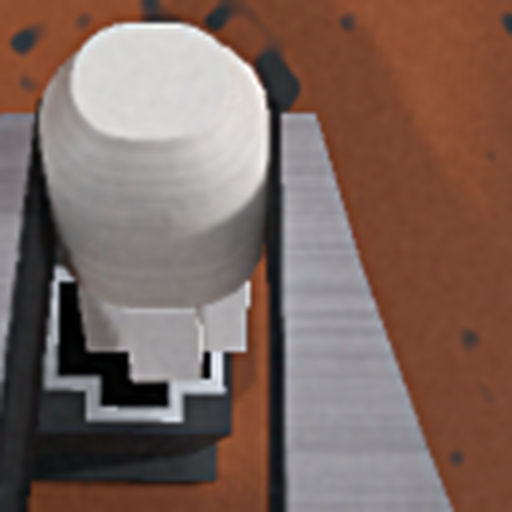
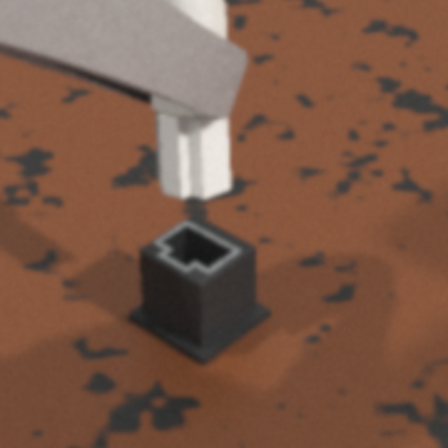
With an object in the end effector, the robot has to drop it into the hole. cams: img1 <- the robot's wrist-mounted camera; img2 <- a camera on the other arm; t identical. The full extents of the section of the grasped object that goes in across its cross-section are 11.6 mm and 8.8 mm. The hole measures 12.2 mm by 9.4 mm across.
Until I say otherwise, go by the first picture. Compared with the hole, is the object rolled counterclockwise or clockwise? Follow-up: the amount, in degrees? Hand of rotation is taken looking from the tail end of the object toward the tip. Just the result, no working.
clockwise, 2°

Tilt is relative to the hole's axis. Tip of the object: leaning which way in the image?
Right

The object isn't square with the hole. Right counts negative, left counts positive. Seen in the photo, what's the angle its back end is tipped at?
13°

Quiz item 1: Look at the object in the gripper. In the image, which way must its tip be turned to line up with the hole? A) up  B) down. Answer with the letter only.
A

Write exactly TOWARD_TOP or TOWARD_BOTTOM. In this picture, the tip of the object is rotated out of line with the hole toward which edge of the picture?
TOWARD_BOTTOM

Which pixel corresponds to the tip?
[168, 307]

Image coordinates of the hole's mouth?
[135, 330]

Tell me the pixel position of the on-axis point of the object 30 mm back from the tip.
[155, 142]

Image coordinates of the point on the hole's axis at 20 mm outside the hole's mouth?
[185, 289]

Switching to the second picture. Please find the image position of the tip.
[194, 188]

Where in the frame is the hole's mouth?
[197, 246]

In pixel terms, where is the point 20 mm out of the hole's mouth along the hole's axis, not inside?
[194, 159]

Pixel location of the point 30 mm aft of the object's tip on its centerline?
[186, 25]

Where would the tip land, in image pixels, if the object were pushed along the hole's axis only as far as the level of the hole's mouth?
[196, 247]

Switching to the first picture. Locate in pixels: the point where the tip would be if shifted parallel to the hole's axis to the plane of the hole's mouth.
[134, 334]
